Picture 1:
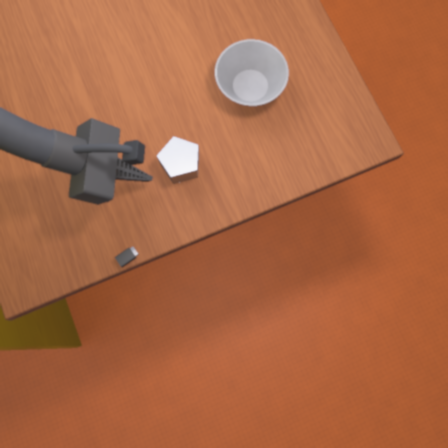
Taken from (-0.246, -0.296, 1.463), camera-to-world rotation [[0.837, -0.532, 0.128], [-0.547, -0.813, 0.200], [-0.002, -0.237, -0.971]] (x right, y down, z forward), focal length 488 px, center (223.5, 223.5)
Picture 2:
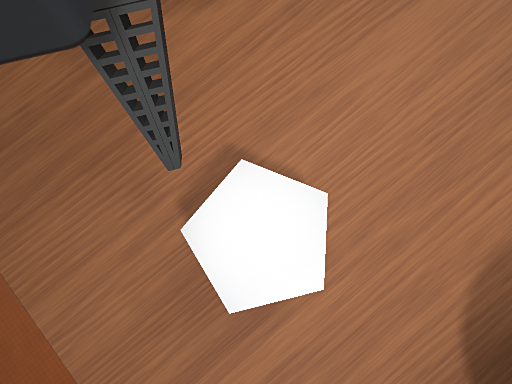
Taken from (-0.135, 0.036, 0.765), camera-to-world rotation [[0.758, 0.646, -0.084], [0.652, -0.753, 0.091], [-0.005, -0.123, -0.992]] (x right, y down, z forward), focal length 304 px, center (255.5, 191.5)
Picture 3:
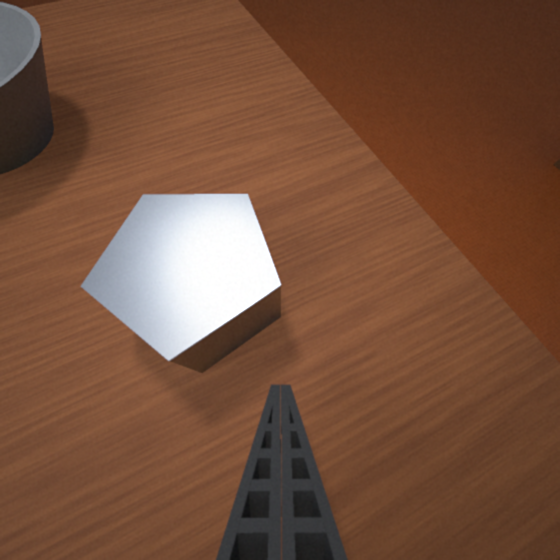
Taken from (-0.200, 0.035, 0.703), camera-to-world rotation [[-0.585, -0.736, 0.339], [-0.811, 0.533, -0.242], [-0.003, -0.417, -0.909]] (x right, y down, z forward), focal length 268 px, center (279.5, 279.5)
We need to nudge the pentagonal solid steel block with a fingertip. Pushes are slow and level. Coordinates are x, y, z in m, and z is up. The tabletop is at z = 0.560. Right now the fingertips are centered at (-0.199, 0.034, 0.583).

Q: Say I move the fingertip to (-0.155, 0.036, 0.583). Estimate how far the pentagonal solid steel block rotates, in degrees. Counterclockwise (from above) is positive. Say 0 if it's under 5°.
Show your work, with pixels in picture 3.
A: The push goes from (280, 399) to (222, 316).
In picture 3, it goes mostly up.
The center of mass is at (199, 279).
The push's line passes through the center of mass.
Pushing up, through the center of mass, slides it with almost no turn.
Answer: 0

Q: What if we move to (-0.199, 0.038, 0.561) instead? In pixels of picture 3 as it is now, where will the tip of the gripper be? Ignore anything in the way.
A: (274, 404)

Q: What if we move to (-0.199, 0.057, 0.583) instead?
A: (234, 435)

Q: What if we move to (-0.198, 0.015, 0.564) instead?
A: (311, 372)

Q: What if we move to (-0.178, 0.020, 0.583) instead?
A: (280, 336)

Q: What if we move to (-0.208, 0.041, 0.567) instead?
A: (280, 425)

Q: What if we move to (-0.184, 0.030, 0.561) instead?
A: (269, 367)
